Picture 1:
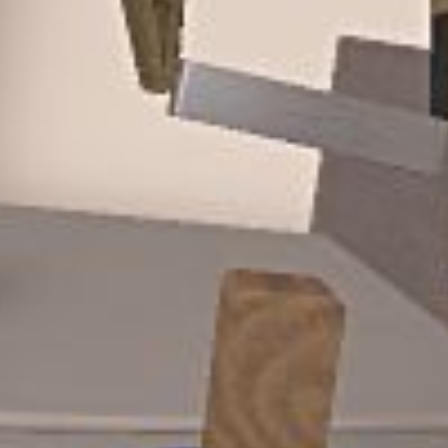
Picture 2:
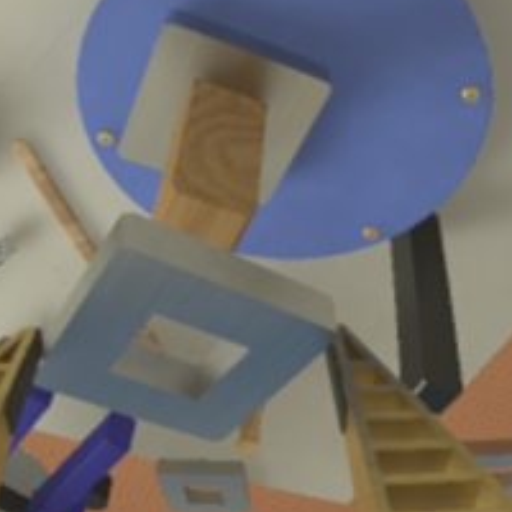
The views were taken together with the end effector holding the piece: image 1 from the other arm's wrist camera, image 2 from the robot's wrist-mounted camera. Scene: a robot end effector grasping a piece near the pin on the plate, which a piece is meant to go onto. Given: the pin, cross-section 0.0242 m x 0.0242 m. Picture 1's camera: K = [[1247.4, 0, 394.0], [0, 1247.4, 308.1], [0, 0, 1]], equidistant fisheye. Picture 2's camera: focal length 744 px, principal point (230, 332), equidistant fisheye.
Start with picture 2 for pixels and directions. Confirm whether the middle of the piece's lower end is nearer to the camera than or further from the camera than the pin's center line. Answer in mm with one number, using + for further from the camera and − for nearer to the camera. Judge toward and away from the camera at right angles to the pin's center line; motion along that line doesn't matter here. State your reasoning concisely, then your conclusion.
Picture 2: leading end at (179, 324), pin at (198, 230)
Picture 1: leading end at (305, 141), pin at (283, 282)
Let g be the gap along the axis, d the offset away from picture 2's camera, and s the offset to the right in picture 2
s ≈ -0.8 mm
In picture 2 it looks 23.7 mm out along the axis: 0.68 g + 0.73 d = 23.7
In picture 1 it looks 30.4 mm out along the axis: 0.98 g - 0.18 d + 0.07 s = 30.4
Solving: g = 31.6 mm, d = 3.0 mm
Final answer: +3.0
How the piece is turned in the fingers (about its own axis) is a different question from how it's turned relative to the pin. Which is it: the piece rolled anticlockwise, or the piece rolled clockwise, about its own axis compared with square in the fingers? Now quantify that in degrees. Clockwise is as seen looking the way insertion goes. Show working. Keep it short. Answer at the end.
Across its leading end, its midline runs from (74, 285) to (273, 359)
Square in the fingers, that would run from (68, 325) to (292, 323)
So it's rolled about 31° clockwise
Final answer: 31° clockwise
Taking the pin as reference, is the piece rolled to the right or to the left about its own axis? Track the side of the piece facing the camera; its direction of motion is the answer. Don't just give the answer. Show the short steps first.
Across its leading end, its midline runs from (74, 285) to (273, 359)
Matched to the pin, that would run from (68, 298) to (282, 348)
So it's rolled about 10° to the right
Final answer: right
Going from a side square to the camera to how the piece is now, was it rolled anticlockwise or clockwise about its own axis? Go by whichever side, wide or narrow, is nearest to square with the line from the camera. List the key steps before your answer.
Across its leading end, its midline runs from (74, 285) to (273, 359)
Square to the camera, that would run from (67, 319) to (291, 329)
So it's rolled about 26° clockwise
Final answer: clockwise
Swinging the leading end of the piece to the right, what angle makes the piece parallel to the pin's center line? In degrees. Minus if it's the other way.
+6
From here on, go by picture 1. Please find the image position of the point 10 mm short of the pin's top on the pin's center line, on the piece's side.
(289, 237)
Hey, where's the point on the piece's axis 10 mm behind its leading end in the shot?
(316, 95)
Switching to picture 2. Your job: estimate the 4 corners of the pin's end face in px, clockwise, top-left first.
(175, 192), (247, 217), (220, 265), (153, 243)
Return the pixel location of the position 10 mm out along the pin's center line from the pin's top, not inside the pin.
(194, 255)
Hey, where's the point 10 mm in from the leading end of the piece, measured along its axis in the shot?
(177, 356)
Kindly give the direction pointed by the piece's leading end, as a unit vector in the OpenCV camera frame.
[-0.01, -0.77, 0.64]
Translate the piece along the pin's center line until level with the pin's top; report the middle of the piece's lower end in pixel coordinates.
(194, 237)
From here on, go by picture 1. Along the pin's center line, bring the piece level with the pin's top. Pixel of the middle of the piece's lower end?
(284, 285)
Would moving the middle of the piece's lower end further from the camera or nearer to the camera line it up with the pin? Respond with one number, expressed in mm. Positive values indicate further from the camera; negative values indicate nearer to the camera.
+3.0
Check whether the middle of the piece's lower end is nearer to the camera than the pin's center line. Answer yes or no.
yes
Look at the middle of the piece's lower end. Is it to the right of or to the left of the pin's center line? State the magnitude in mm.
0.4 mm right
